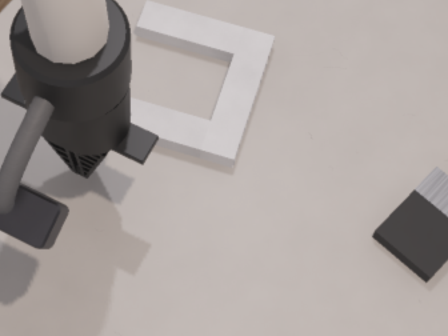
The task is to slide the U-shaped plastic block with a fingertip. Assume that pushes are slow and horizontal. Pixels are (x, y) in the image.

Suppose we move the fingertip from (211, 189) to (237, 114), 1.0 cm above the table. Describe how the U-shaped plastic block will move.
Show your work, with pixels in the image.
In the image, it goes mostly up.
The center of mass is at (199, 85).
The push's line passes right of the center of mass.
Pushing up, right of the center of mass, turns it counterclockwise.
Answer: It slides, and turns counterclockwise by about 20° (seen from above).
